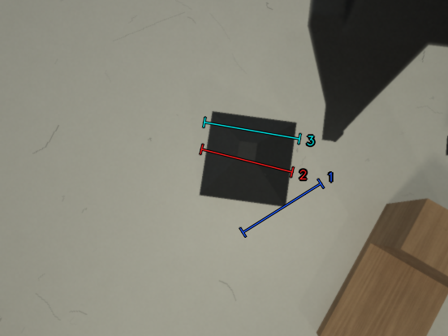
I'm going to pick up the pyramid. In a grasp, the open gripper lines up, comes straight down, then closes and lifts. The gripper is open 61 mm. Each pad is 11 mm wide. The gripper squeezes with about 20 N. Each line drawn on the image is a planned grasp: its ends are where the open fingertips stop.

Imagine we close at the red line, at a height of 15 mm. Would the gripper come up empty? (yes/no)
yes
